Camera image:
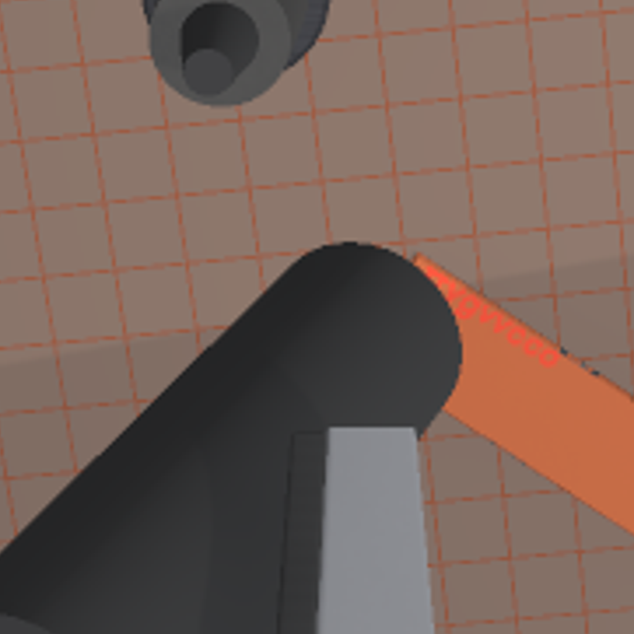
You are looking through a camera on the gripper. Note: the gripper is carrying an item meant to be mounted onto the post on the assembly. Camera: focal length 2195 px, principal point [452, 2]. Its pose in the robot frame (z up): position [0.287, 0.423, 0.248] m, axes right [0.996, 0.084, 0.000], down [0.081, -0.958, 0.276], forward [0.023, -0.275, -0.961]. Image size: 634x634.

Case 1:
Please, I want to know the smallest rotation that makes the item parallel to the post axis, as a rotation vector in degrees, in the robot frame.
[-3, 19, 0]
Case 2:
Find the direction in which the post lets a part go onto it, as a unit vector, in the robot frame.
[0.00, 0.00, -1.00]
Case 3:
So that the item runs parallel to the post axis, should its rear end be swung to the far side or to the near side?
Near side
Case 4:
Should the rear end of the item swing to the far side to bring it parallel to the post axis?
No
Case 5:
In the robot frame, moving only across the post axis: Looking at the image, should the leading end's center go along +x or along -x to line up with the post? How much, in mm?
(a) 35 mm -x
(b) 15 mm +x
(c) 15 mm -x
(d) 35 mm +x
c
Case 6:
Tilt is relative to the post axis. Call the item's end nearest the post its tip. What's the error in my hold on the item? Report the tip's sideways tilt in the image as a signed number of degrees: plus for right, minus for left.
19°
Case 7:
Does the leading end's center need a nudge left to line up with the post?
Yes
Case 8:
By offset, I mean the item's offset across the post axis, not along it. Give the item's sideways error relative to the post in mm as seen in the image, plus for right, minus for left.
+17 mm
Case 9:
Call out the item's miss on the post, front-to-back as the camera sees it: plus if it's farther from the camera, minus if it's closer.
+18 mm
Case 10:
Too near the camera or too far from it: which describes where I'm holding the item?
Too far from it.
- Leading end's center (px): [365, 337]
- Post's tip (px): [207, 72]
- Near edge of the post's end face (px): [212, 49]
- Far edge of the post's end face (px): [203, 96]
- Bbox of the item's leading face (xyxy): [271, 241, 463, 430]
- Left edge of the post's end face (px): [183, 68]
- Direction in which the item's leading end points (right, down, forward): [0.33, -0.28, 0.90]
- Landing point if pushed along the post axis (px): [368, 304]
